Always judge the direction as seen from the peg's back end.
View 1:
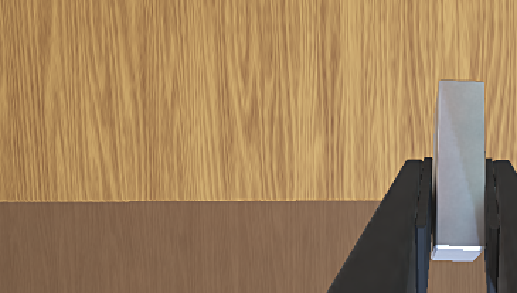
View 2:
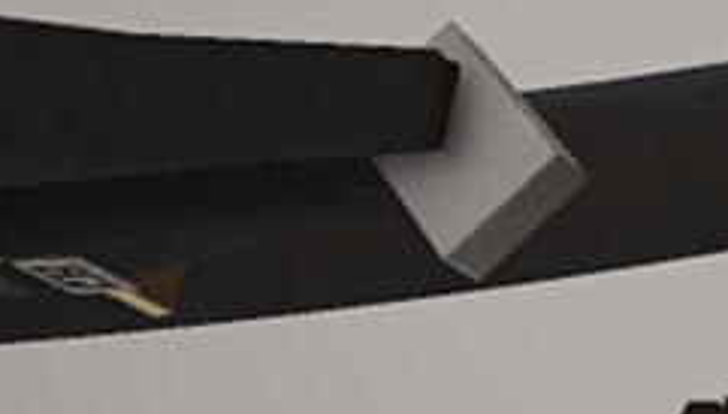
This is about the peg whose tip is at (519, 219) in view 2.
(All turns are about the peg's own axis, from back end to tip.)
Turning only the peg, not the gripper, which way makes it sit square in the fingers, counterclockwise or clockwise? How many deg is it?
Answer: counterclockwise, 4 degrees
